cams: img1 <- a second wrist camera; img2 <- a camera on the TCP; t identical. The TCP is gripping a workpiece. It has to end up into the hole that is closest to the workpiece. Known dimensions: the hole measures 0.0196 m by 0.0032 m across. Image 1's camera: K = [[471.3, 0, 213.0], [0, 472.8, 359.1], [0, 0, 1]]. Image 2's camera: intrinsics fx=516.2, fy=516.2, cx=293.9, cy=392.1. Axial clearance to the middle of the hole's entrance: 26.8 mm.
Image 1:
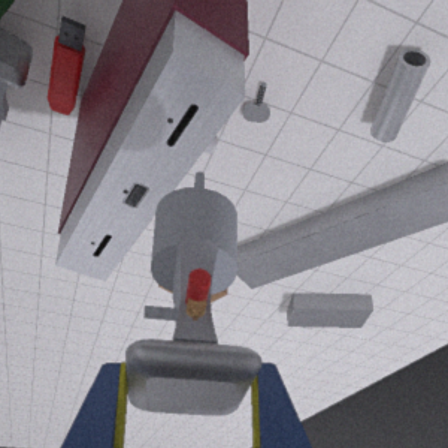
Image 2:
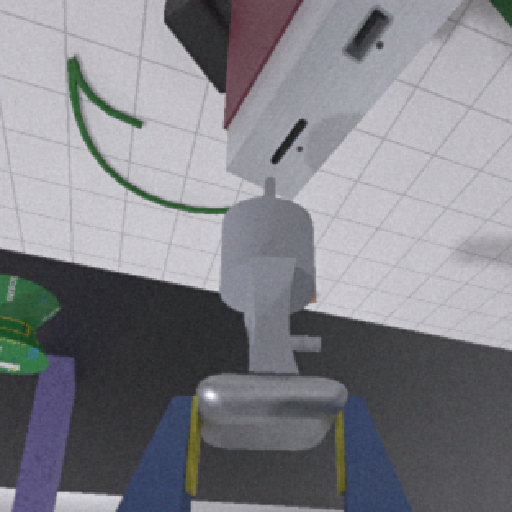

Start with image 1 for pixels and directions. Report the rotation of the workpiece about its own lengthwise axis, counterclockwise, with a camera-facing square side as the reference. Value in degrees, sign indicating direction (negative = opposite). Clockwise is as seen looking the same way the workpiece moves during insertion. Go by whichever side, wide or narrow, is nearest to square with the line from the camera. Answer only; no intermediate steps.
-4

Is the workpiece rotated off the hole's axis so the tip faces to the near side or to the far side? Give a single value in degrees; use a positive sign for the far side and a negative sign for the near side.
+1

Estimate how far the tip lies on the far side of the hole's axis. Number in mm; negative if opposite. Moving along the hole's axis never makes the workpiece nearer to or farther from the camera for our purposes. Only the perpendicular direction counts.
+2.8

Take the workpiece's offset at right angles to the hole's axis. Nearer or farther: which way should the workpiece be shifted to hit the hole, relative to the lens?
Nearer

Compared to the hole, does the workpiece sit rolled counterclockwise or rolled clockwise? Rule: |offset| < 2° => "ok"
Counterclockwise

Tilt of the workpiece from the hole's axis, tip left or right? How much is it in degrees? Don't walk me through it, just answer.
Right, 1°

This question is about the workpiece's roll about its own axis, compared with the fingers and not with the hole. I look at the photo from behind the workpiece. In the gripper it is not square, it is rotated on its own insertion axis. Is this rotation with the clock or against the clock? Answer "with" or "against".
with
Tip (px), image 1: [197, 193]
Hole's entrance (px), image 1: [181, 126]
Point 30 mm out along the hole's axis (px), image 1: [178, 193]
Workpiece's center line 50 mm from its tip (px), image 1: [191, 327]
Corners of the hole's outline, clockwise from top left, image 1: [191, 102], [200, 107], [172, 147], [164, 143]
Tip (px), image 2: [267, 200]
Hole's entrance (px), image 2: [287, 142]
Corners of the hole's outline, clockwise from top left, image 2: [300, 117], [308, 122], [276, 165], [268, 161]
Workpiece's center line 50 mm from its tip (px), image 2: [267, 355]
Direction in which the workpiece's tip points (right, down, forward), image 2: [-0.02, -0.93, 0.37]
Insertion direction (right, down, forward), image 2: [-0.01, -0.92, 0.39]
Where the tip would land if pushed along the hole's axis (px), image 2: [269, 134]
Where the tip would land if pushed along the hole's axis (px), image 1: [198, 134]
